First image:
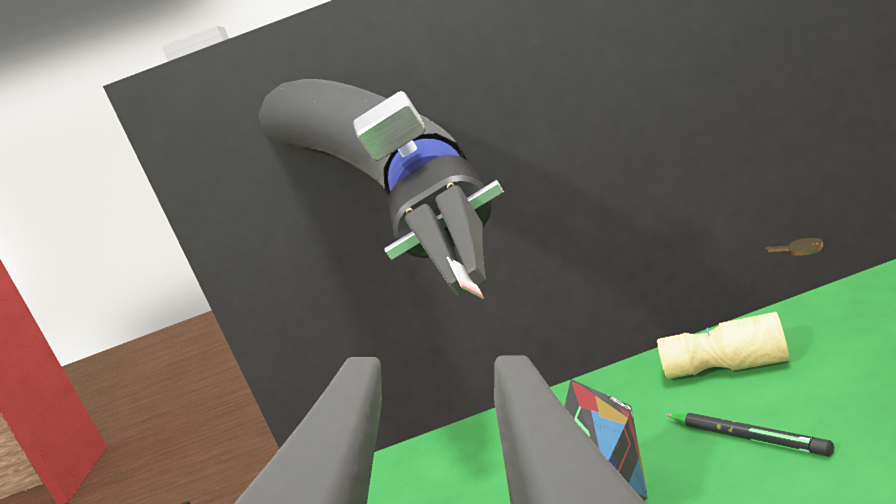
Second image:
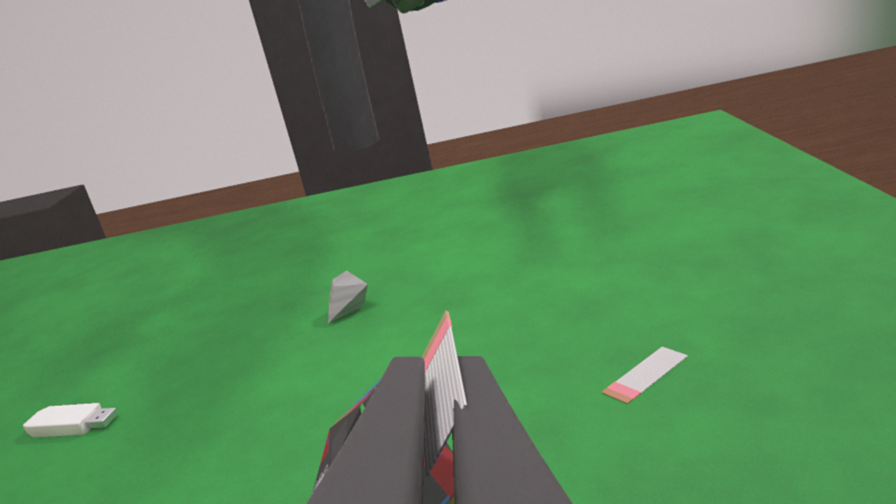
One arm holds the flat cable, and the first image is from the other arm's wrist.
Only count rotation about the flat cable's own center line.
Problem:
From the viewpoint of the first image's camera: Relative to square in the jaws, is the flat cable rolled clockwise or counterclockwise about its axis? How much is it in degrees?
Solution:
26.7° counterclockwise
